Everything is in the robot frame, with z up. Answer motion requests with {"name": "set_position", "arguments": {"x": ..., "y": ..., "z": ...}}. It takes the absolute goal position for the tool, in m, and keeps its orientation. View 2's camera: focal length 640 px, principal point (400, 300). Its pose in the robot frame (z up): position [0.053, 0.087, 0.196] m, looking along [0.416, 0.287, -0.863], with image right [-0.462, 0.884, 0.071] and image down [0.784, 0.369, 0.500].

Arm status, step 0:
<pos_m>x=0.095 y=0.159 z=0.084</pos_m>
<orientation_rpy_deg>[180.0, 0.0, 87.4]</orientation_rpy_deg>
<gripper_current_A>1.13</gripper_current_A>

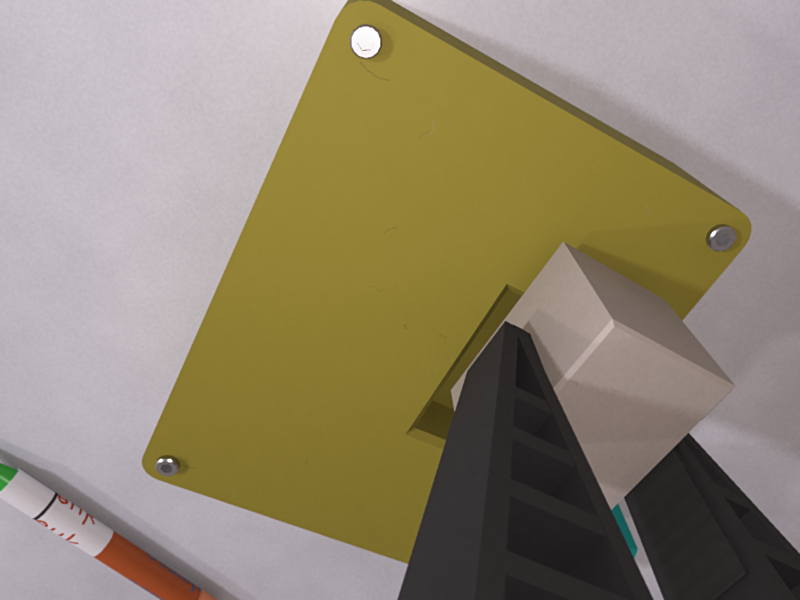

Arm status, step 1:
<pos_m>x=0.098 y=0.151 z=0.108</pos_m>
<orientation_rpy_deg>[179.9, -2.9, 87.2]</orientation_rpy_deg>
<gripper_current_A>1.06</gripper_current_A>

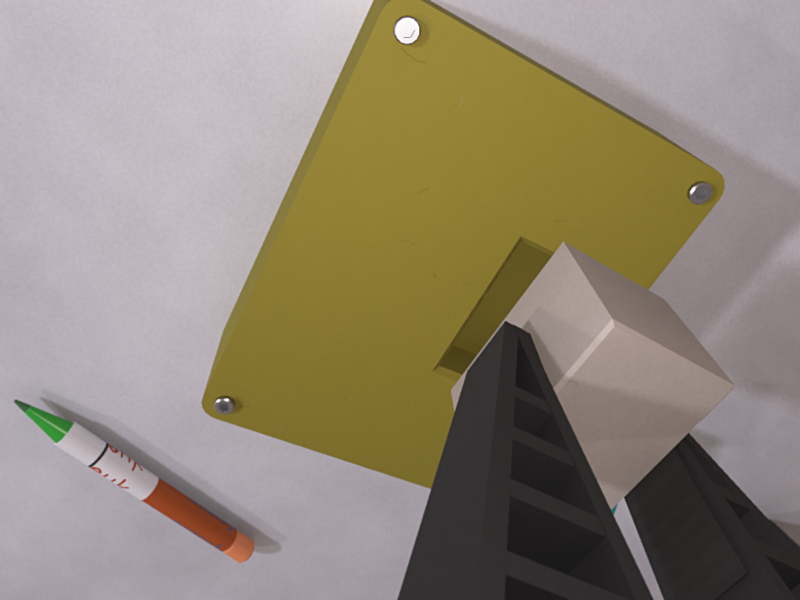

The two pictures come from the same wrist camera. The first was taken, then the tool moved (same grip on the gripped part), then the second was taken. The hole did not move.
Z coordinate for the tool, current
0.108
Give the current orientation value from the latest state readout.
[179.9, -2.9, 87.2]
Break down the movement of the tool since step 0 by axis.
x=0.003 y=-0.008 z=0.024
